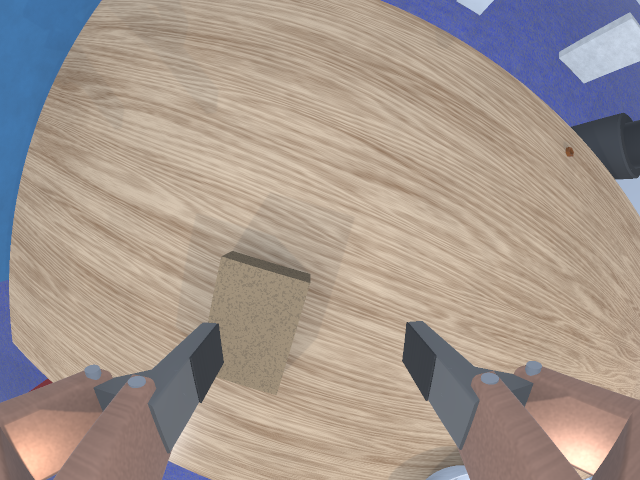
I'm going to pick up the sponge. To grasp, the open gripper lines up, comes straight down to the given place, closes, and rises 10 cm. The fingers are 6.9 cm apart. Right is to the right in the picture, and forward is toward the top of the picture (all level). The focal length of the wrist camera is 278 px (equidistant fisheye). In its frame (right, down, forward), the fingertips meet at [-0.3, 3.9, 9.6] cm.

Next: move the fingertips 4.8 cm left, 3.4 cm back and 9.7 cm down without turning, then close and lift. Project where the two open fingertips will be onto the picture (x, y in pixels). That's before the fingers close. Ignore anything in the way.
[205, 322] and [294, 326]

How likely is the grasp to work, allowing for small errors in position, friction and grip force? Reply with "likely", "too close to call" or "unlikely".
unlikely
